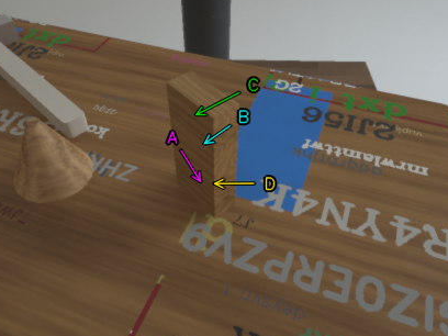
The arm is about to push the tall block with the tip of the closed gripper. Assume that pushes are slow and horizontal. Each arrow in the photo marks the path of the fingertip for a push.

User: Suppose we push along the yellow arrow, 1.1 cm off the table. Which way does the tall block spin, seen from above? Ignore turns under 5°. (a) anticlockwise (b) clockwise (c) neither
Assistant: b
